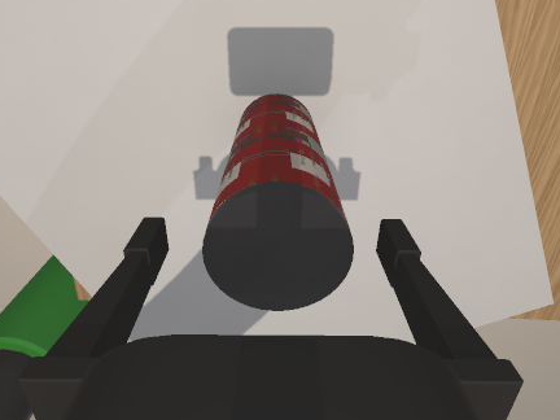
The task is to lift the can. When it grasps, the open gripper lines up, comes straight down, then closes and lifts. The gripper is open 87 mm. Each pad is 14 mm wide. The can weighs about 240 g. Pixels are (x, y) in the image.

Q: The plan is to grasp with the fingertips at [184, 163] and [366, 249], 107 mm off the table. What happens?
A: It's held firmly, and lifts cleanly.
